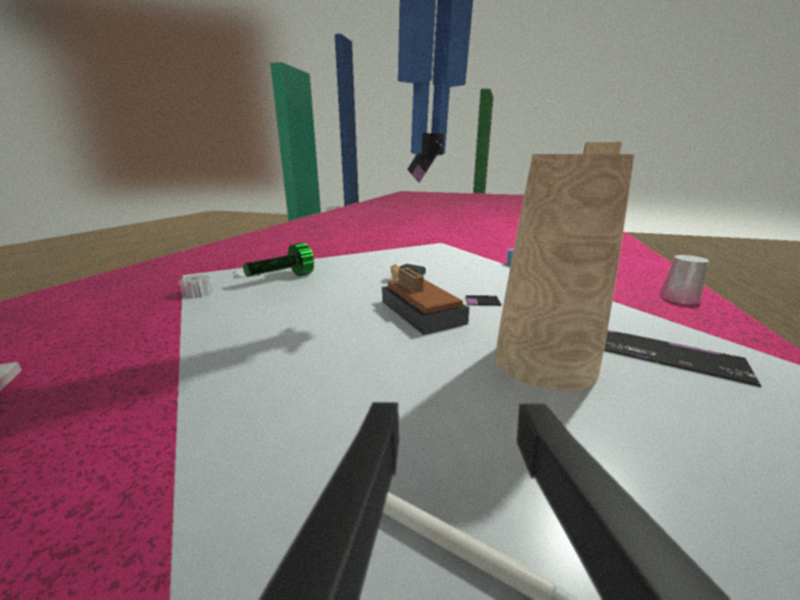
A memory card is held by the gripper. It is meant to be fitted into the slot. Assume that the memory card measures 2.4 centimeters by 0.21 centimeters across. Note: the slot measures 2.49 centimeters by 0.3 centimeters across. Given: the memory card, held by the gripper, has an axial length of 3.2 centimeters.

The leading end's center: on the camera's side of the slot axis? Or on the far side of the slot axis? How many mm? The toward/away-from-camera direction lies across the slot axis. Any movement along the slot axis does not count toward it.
Unclear from this view: probably between 6.0 mm to the camera's side and 7.0 mm to the far side. I'd look again from closer, or from another side.

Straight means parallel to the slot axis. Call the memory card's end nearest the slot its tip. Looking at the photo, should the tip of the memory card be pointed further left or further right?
It should be pointed further right.

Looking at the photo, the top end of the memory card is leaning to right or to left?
right
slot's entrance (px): (410, 272)
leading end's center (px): (412, 176)
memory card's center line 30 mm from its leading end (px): (434, 142)
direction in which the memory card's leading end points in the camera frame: [-0.55, 0.72, 0.43]
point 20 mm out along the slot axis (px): (410, 250)
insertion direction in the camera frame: [-0.01, 0.93, 0.37]
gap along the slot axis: 81.9 mm
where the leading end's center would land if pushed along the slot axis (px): (411, 272)
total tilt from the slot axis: 34 deg
